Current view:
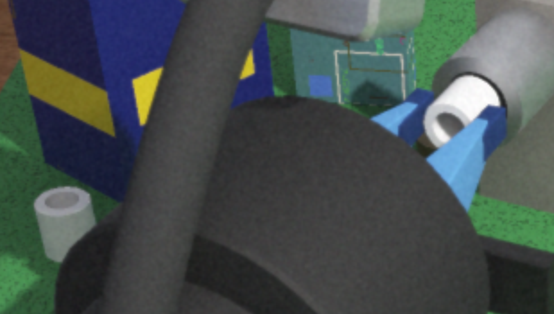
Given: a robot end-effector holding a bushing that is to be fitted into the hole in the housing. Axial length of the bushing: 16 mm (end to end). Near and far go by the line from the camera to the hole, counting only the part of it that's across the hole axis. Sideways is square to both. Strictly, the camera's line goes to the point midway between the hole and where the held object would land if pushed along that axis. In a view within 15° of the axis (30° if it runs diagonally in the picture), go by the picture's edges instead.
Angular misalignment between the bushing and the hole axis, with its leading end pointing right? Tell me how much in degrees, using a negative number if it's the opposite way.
-1

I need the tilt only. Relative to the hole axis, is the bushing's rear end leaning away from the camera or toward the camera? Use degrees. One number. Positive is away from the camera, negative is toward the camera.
-2

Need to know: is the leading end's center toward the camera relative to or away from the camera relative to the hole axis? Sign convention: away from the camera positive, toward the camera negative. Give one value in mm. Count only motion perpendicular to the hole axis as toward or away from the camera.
-0.9

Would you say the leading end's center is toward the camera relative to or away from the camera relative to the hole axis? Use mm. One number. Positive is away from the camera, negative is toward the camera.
-0.9

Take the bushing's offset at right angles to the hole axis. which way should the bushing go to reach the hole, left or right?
right
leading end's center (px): (473, 102)
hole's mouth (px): (476, 103)
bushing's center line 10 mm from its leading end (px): (458, 118)
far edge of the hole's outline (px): (458, 122)
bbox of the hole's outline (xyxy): [445, 72, 507, 134]
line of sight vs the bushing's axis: 35°
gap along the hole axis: 1.7 mm
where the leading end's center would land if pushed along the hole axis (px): (476, 99)
